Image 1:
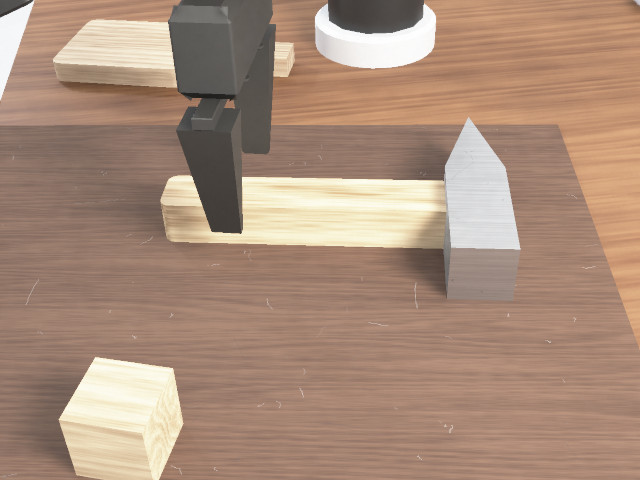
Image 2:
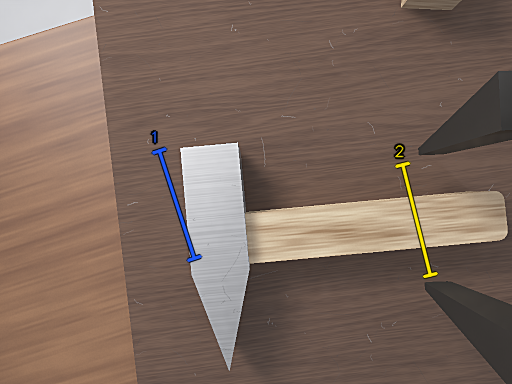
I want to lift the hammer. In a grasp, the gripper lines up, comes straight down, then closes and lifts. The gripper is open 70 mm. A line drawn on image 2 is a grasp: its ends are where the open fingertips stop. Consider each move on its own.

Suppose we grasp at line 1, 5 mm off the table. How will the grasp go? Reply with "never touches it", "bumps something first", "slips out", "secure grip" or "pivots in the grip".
bumps something first

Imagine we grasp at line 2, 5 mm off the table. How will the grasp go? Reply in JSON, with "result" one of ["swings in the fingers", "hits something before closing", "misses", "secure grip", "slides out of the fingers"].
{"result": "swings in the fingers"}
